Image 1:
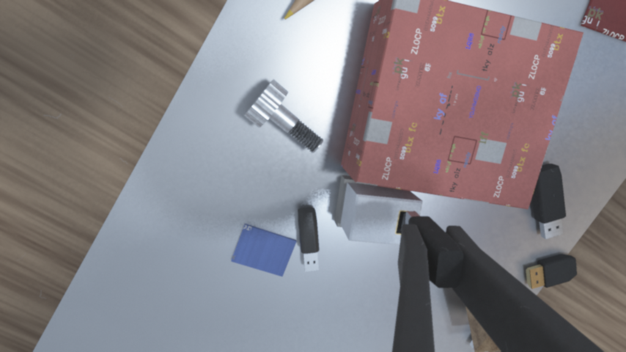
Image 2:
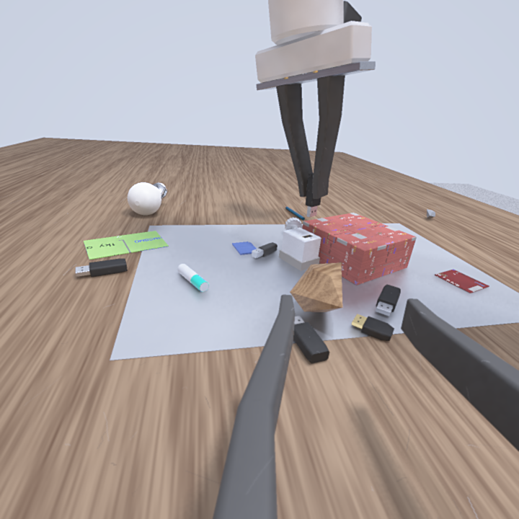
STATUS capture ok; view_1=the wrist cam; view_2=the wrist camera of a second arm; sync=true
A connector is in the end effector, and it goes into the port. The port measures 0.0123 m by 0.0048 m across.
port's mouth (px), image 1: (402, 222)
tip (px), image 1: (409, 223)
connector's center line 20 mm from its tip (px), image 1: (424, 240)
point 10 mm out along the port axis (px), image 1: (409, 229)
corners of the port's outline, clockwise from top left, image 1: (400, 210), (409, 211), (404, 234), (395, 233)
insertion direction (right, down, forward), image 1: [-0.12, -0.24, 0.96]
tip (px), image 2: (311, 215)
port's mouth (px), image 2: (307, 236)
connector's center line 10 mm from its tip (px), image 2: (312, 207)
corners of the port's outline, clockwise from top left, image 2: (301, 236), (310, 234), (313, 236), (304, 238)
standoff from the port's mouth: 21 mm
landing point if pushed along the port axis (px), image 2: (308, 233)
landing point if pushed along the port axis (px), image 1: (395, 208)
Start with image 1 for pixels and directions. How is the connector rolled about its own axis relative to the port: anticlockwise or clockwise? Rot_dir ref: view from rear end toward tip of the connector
anticlockwise
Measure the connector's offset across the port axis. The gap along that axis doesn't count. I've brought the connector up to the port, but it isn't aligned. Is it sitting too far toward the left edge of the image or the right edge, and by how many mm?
The left edge, 4 mm
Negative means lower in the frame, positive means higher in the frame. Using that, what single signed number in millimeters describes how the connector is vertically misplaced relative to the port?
+8 mm
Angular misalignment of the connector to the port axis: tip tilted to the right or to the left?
right
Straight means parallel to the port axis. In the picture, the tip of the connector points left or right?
right
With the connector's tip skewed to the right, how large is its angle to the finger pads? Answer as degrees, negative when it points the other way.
-5.5
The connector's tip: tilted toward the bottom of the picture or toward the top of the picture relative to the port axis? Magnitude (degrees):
0.7 degrees up
